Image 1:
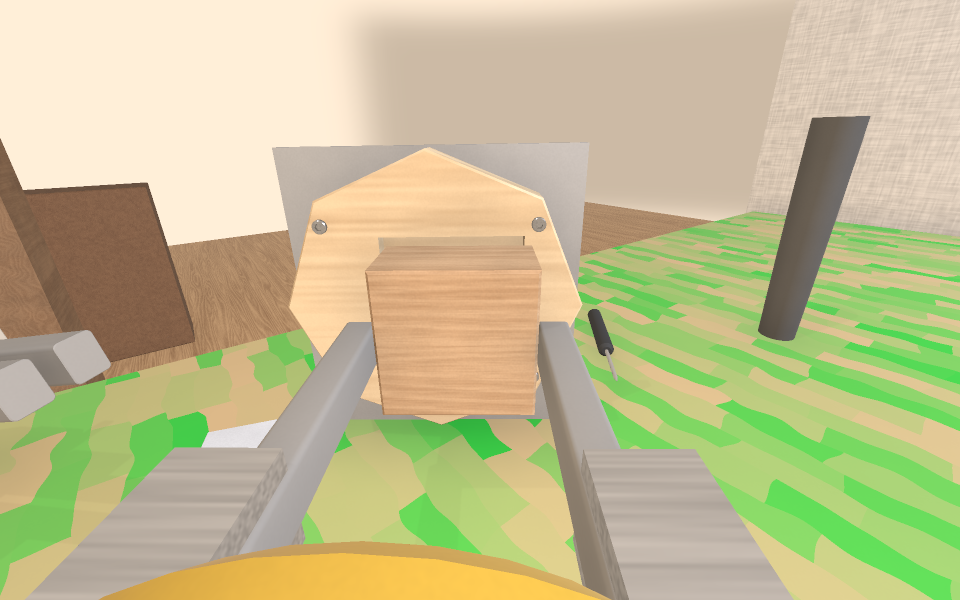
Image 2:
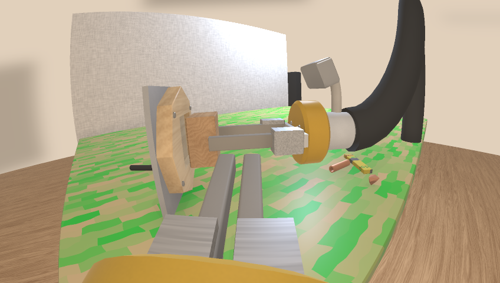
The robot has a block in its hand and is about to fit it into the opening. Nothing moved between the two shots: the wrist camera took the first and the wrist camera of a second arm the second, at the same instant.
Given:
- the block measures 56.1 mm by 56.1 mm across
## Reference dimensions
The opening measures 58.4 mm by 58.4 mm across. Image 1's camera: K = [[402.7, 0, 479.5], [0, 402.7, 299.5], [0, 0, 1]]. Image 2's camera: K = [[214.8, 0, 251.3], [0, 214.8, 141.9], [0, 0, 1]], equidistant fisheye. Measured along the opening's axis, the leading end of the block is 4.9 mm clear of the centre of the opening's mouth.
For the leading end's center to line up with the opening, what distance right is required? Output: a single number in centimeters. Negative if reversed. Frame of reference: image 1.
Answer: -0.3
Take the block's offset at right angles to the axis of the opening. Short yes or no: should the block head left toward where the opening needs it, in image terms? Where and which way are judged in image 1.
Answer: Yes
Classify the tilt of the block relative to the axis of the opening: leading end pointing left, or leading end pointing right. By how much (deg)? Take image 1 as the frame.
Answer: 0°
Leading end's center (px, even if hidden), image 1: [461, 311]
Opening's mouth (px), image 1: [454, 304]
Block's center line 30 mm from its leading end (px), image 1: [456, 346]
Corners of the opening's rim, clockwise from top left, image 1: [377, 237], [524, 235], [521, 363], [392, 364]
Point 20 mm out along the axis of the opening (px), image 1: [450, 325]
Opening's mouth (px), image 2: [187, 138]
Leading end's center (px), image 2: [191, 138]
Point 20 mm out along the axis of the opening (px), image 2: [203, 137]
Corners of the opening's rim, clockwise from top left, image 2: [179, 117], [189, 111], [193, 154], [185, 169]
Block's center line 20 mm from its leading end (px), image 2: [207, 137]
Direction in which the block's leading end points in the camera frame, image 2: [-0.99, 0.06, -0.09]
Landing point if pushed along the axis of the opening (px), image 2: [187, 138]
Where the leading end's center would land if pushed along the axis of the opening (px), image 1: [461, 306]
